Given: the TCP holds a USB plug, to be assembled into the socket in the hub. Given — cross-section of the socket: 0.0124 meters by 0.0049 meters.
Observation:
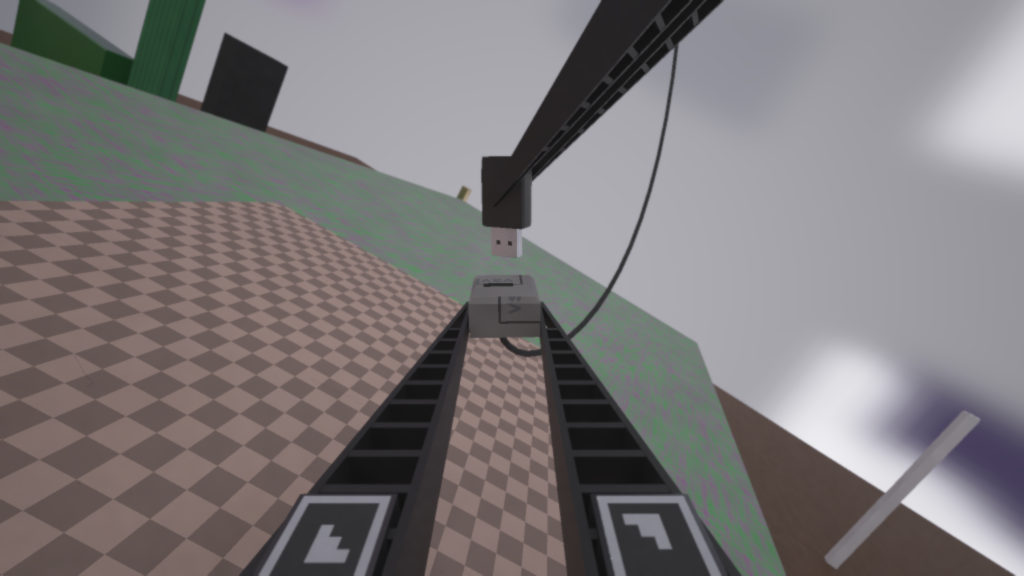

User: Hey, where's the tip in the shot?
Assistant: [506, 255]

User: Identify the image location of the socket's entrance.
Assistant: [498, 284]

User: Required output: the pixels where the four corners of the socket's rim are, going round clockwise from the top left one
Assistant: [483, 283], [513, 282], [513, 286], [483, 286]

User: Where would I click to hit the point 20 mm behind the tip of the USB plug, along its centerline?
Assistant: [506, 206]

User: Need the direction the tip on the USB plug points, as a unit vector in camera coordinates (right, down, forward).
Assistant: [0.00, 0.95, 0.30]

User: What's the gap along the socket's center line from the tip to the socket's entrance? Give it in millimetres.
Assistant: 12 mm

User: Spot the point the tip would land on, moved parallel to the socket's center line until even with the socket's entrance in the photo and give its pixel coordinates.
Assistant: [506, 282]

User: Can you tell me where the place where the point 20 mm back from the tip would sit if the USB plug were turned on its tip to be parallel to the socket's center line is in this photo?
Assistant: [506, 206]

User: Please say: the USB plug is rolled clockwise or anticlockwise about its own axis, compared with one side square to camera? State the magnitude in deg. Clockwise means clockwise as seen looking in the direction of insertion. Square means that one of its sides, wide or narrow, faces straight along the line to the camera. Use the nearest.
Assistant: 27.1 degrees clockwise

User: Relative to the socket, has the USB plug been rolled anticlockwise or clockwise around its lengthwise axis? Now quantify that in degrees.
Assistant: 28.1 degrees clockwise

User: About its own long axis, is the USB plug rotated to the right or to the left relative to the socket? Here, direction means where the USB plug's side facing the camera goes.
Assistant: Left

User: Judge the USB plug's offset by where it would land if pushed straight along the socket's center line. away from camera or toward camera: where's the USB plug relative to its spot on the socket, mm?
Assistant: away from camera, 3 mm

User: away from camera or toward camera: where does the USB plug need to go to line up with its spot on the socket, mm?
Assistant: toward camera, 3 mm
